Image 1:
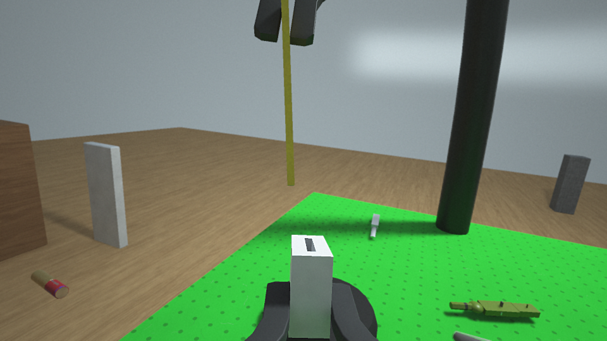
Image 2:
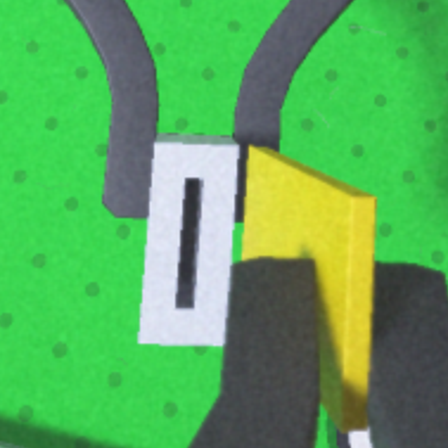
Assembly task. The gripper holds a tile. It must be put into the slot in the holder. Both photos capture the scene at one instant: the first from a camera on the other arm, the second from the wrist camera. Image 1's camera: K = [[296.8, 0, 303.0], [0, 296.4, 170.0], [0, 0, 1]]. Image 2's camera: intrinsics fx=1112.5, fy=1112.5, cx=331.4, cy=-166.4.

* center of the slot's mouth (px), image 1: (309, 244)
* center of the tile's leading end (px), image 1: (291, 184)
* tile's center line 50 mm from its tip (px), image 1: (285, 31)
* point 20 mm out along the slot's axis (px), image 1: (312, 187)
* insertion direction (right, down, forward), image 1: [-0.05, 1.00, 0.00]
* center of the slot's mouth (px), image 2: (189, 242)
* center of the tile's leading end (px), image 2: (252, 216)
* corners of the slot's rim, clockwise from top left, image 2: (184, 177), (203, 178), (194, 309), (174, 308)
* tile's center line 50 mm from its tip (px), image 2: (332, 288)
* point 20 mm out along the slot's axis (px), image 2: (190, 266)
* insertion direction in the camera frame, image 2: [-0.13, 0.20, 0.97]
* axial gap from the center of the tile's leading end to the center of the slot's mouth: 21 mm
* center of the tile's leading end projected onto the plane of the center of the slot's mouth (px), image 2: (243, 197)
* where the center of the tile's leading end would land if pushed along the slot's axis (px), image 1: (288, 248)

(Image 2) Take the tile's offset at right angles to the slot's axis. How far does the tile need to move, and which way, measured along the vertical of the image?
6 mm toward the bottom

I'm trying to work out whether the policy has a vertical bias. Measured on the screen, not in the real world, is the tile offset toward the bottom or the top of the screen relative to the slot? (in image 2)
Top

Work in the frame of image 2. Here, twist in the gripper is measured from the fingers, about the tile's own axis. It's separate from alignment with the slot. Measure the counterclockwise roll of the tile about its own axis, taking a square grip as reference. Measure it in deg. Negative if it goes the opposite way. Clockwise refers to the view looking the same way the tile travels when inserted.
0

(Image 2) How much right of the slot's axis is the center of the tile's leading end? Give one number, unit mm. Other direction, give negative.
+8

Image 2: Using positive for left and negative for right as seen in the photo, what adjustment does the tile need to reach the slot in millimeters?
+8 mm
